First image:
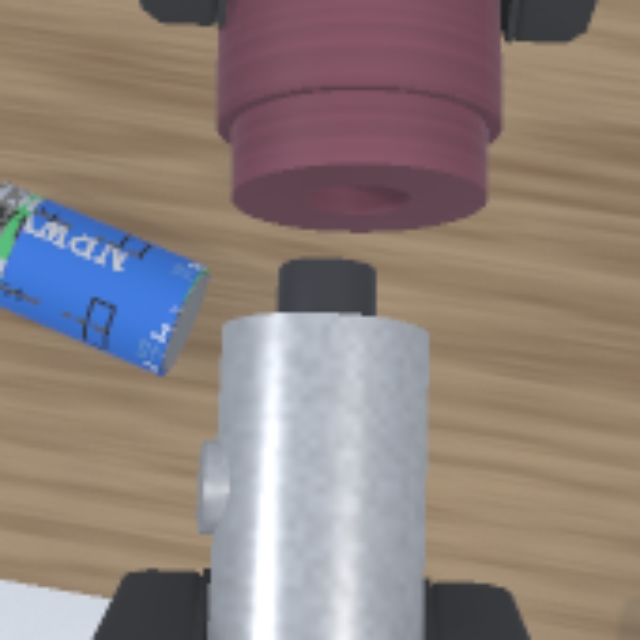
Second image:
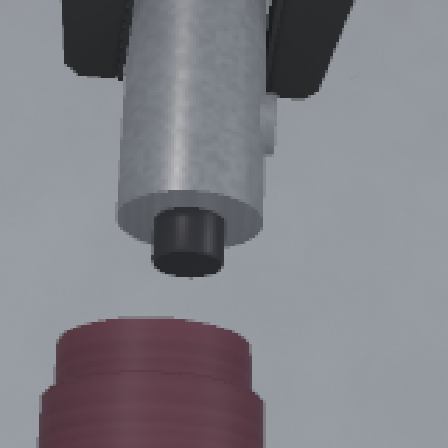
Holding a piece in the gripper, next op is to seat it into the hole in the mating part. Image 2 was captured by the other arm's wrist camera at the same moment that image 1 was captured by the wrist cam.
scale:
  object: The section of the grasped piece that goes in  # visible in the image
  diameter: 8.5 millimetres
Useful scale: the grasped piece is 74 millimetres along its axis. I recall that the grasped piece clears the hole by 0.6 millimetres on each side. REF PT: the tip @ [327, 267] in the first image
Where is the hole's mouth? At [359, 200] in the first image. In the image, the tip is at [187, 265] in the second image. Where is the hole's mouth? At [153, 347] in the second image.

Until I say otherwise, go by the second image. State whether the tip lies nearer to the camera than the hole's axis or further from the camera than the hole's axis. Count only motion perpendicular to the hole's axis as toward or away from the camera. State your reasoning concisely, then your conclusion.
The second image: tip at [187, 265], hole at [153, 347]
The first image: tip at [327, 267], hole at [359, 200]
Let g be the gap along the axis, d the offset away from the second image's camera, and s the offset to the right in the second image
s ≈ 3.8 mm
In the second image it looks 9.7 mm out along the axis: 0.96 g - 0.29 d = 9.7
In the first image it looks 5.8 mm out along the axis: 0.96 g + 0.26 d - 0.04 s = 5.8
Solving: g = 8.0 mm, d = -6.8 mm
Answer: Nearer
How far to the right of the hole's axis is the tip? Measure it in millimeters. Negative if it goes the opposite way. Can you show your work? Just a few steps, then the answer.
Tip at [187, 265], hole at [153, 347]
Gap along the axis ≈ 8.1 mm
Pushed straight in, it lands at [186, 331]
Its miss has a component of 32.7 px to the right
Scale that way ≈ 8.55 px/mm
Offset = 32.7 / 8.55 = 3.8 mm
Answer: 3.8
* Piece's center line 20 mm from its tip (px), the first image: [319, 504]
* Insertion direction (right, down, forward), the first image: [0.01, -0.95, 0.31]
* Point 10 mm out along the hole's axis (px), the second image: [155, 268]
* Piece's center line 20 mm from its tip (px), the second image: [193, 114]
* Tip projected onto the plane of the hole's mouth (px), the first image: [328, 177]
